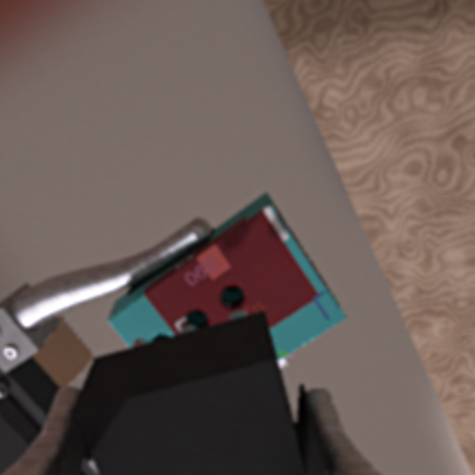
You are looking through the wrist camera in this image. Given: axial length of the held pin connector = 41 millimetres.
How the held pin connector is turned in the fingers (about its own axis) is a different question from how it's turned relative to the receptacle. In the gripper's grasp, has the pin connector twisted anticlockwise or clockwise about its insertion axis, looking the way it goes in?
Anticlockwise
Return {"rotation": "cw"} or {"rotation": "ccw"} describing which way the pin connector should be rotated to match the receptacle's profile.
{"rotation": "ccw"}
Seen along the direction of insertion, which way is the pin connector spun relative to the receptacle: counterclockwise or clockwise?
It's spun clockwise.
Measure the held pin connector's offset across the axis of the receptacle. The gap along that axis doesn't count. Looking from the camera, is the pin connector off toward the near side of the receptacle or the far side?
Near side
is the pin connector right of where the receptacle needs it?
no
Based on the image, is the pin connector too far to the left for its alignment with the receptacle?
Yes
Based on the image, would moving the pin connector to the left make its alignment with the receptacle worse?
Yes
